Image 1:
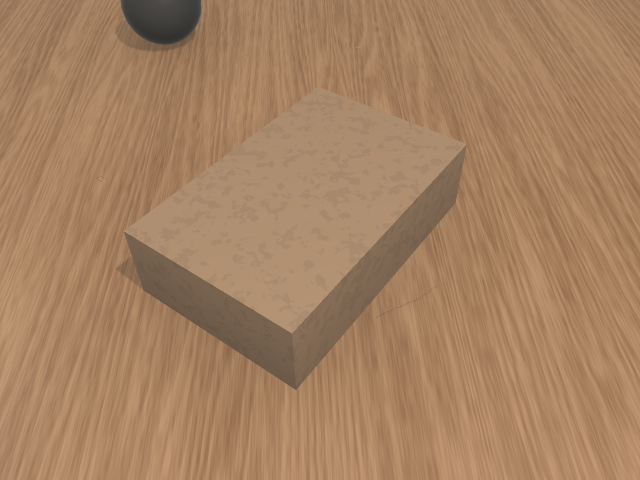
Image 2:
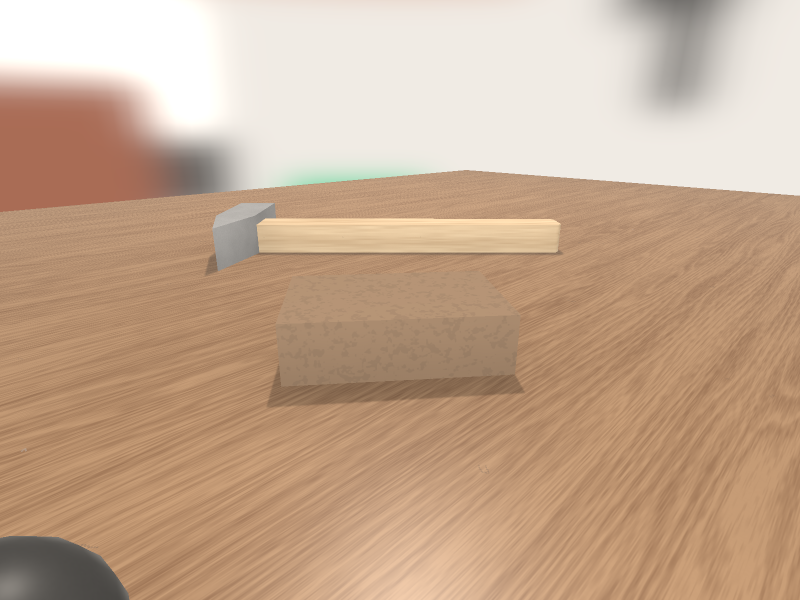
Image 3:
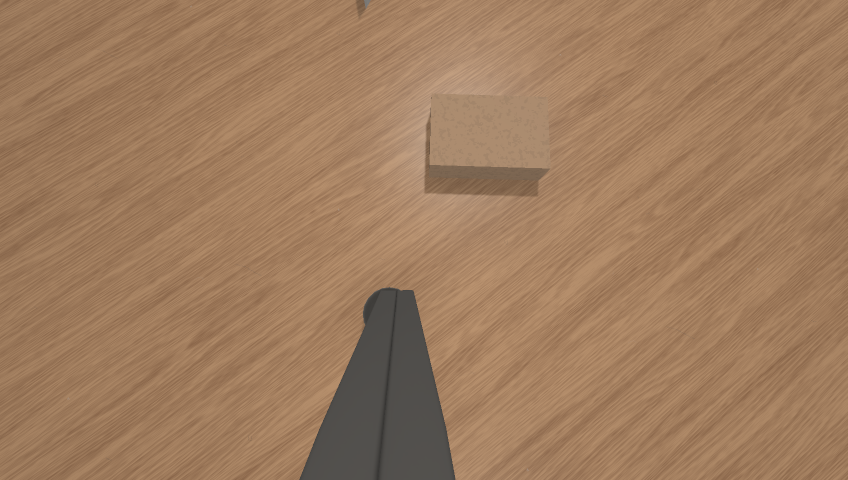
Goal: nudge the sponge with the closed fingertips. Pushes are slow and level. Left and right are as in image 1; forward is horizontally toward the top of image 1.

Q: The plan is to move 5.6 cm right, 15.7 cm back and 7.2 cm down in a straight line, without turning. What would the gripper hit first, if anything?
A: Nothing
